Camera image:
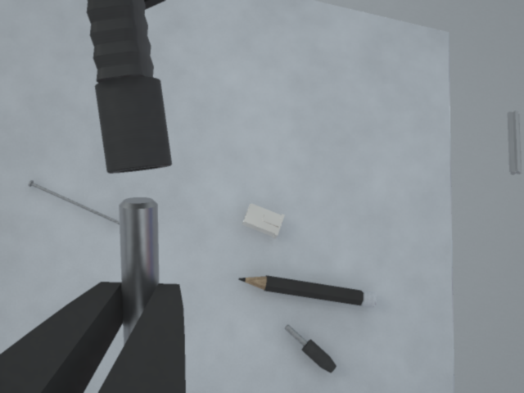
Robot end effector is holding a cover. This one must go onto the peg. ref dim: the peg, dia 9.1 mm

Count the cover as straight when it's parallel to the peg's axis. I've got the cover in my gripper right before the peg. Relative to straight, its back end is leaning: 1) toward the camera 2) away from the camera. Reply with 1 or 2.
2
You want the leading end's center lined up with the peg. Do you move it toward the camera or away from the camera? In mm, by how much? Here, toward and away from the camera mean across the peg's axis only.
Away, 1.5 mm
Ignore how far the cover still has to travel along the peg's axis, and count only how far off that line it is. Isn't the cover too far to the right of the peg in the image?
Yes
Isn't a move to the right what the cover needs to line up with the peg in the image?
No
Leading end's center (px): [140, 169]
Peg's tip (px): [138, 200]
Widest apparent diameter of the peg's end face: 30 px
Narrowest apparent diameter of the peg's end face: 6 px
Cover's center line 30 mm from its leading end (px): [122, 40]
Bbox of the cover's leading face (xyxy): [107, 165, 172, 173]
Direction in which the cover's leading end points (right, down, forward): [0.13, 0.99, 0.03]
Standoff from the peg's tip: 7.7 mm
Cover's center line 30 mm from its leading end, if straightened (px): [136, 35]
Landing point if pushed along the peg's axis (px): [140, 201]
